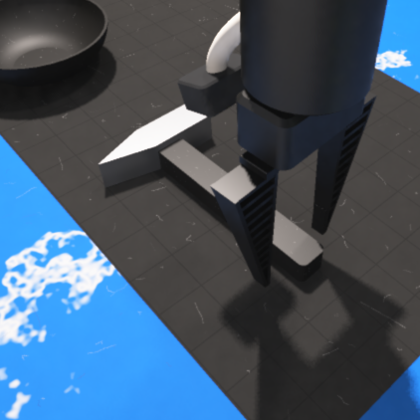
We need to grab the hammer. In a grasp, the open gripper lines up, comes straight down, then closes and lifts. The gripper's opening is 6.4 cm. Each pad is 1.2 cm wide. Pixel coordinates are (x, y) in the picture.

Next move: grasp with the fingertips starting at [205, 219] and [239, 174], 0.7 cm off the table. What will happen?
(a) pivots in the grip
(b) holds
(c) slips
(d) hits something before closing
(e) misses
a
